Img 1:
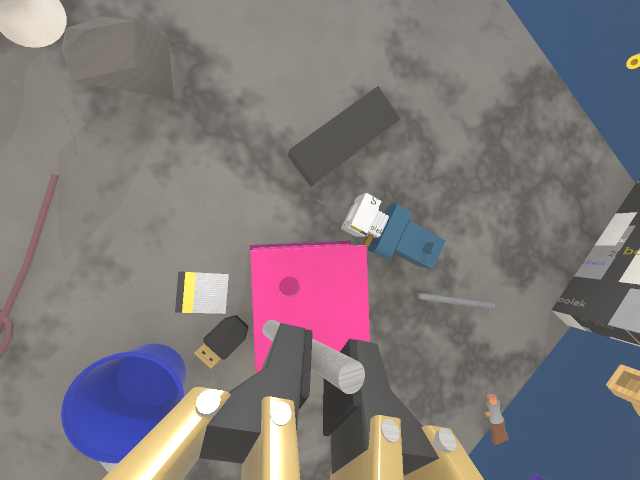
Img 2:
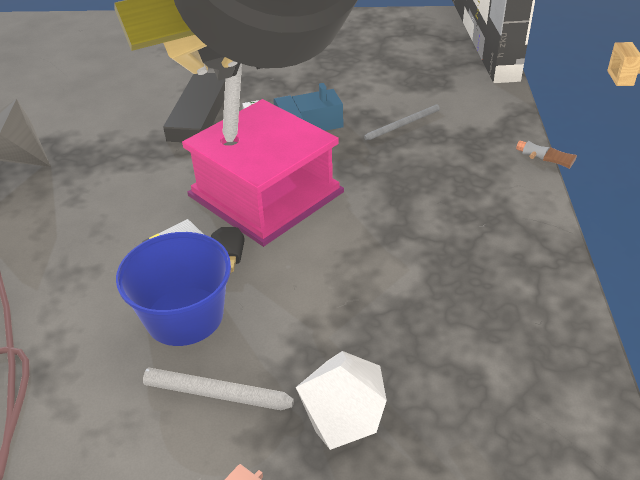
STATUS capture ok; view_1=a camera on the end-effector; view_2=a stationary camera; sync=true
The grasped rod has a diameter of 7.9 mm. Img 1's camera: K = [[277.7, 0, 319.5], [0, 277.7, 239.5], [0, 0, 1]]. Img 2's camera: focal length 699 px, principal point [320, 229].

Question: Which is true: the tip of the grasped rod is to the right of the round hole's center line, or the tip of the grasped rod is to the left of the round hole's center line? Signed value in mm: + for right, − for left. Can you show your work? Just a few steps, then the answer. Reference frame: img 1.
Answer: Tip at [268, 326], round hole at [289, 287]
Gap along the axis ≈ 12.3 mm
Pushed straight in, it lands at [267, 319]
Its miss has a component of 21.7 px left
Scale that way ≈ 1.97 px/mm
Offset = 21.7 / 1.97 = 11.0 mm
=> -11.0

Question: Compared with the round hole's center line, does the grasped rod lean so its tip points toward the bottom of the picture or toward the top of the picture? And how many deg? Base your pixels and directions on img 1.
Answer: 6° down

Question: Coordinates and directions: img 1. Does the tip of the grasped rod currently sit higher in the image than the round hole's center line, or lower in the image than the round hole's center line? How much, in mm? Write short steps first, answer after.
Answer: Tip at [268, 326], round hole at [289, 287]
Gap along the axis ≈ 12.3 mm
Pushed straight in, it lands at [267, 319]
Its miss has a component of 31.4 px toward the bottom of the picture
Scale that way ≈ 1.95 px/mm
Offset = 31.4 / 1.95 = 16.1 mm
=> 16.1 mm lower

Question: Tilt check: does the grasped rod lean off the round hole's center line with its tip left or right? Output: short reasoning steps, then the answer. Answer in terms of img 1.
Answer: Tip at [268, 326]
50 mm back along its center line: [317, 356]
If it were straight, that would be at [269, 381]
The difference has a component of 49.1 px right
At about 3.37 px/mm, that's 49.1 / 3.37 = 14.6 mm
Its rear end leans asin(14.6 / 50) = 17° that way, so its tip points left
=> left
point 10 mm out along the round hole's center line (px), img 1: [291, 290]
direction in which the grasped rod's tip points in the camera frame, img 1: [-0.47, 0.09, 0.88]
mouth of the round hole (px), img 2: [229, 140]
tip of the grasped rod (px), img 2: [229, 141]
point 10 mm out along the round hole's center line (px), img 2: [227, 125]
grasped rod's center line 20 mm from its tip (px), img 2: [231, 104]
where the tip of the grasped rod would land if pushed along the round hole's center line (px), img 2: [232, 159]

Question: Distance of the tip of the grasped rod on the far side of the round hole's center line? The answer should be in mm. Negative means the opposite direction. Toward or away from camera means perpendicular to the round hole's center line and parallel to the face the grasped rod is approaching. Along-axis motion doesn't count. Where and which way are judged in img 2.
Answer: -19.5

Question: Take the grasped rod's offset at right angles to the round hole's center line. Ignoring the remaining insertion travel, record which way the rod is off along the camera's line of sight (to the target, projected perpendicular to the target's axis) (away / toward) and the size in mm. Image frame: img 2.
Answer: Toward, 19.5 mm
